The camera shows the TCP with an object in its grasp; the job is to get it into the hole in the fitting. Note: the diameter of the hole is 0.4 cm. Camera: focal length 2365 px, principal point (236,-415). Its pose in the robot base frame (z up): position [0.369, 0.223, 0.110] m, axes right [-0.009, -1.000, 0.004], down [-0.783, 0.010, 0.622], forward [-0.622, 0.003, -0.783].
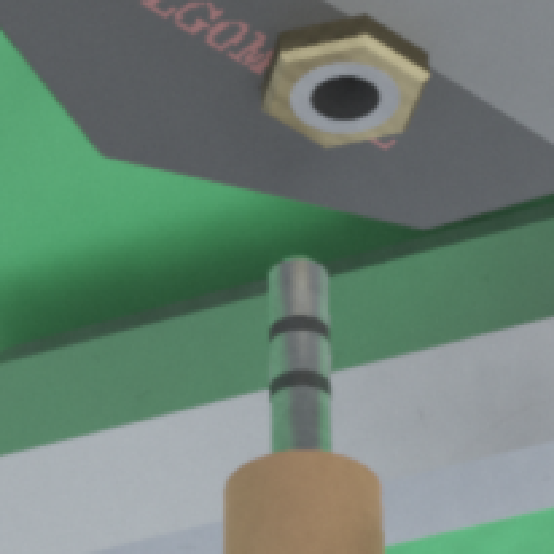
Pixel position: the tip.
(297,268)
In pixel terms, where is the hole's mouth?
(345,97)
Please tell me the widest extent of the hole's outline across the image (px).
71
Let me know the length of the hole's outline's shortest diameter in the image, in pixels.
46
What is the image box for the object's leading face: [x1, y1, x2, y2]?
[277, 256, 318, 280]
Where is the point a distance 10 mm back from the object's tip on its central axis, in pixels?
(301,423)
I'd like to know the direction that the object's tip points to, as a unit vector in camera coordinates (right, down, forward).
[0.00, -0.65, 0.76]
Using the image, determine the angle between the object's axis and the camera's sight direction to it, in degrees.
56.8
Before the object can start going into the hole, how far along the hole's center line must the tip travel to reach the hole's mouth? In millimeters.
2.6 mm
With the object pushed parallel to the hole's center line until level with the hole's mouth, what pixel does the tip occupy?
(296,231)
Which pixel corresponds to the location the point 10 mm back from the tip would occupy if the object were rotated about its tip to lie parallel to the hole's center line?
(302,420)
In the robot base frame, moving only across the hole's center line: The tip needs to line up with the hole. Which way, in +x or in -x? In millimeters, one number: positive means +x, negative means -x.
12.4
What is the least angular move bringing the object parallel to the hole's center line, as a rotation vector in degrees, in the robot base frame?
[0, 2, 0]
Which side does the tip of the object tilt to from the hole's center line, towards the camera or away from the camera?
Towards
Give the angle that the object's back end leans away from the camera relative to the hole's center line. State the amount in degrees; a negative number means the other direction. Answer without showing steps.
2.3
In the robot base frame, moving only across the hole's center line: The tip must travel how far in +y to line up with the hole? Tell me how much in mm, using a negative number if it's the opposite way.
-2.7
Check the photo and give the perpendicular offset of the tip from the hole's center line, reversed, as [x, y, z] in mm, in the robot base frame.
[12.4, -2.7, 0.0]
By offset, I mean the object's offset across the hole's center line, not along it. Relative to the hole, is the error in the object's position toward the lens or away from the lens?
Away from the lens
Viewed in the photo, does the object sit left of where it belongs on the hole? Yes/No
Yes
